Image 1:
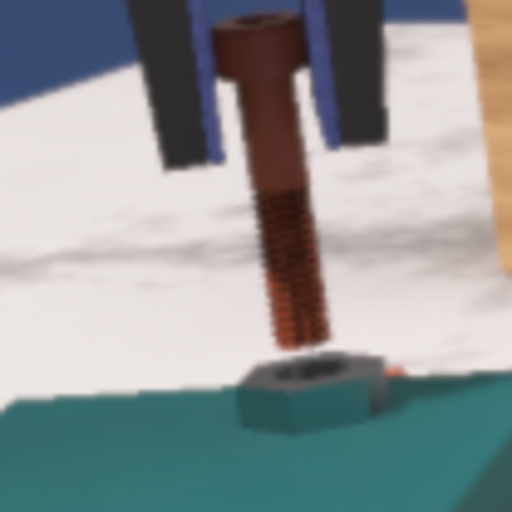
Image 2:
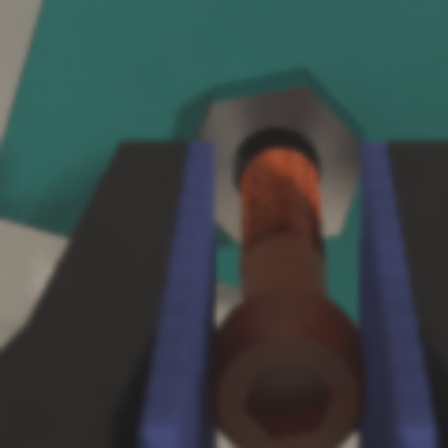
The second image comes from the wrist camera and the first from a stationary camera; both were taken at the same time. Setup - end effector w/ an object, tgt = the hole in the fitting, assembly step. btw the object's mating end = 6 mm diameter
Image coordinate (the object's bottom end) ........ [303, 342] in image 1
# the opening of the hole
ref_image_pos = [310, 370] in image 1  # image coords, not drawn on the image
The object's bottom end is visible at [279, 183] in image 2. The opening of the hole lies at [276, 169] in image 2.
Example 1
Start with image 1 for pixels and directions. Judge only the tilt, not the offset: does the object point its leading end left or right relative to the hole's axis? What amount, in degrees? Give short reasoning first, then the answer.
Leading end at [303, 342]
30 mm back along its center line: [258, 36]
If it were straight, that would be at [261, 36]
The difference has a component of 3.6 px left
At about 10.7 px/mm, that's 3.6 / 10.7 = 0.3 mm
Its back end leans asin(0.3 / 30) = 1° that way, so its leading end points right
So: right, 1 degree
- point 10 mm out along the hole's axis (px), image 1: [296, 269]
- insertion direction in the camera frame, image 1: [0.13, 0.97, 0.21]
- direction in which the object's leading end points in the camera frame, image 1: [0.14, 0.97, 0.20]
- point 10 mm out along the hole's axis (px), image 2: [276, 222]
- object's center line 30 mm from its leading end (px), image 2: [287, 386]
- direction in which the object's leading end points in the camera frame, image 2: [-0.02, -0.28, 0.96]
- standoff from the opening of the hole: 2.8 mm
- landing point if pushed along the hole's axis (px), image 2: [279, 169]
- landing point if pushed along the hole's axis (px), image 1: [307, 371]
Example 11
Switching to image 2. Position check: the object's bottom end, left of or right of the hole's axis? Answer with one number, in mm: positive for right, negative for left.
+0.3
